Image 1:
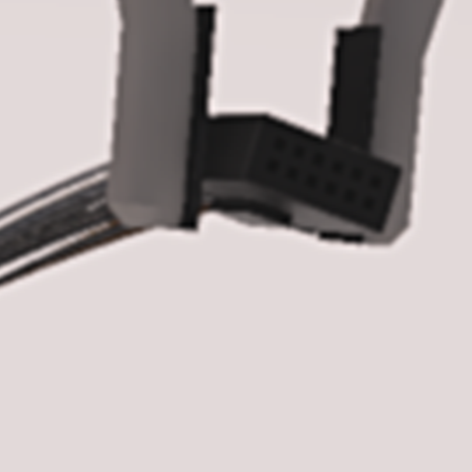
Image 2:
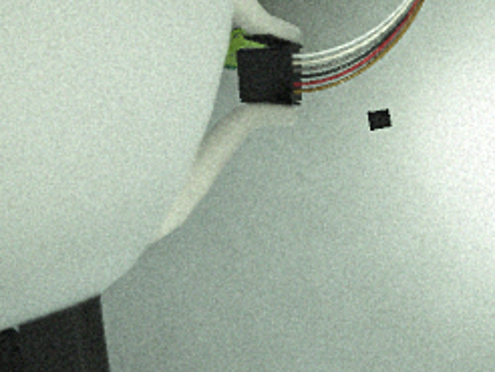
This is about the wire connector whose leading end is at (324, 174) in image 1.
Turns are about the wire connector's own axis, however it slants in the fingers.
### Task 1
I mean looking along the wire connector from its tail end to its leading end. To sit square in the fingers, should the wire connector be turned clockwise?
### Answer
yes
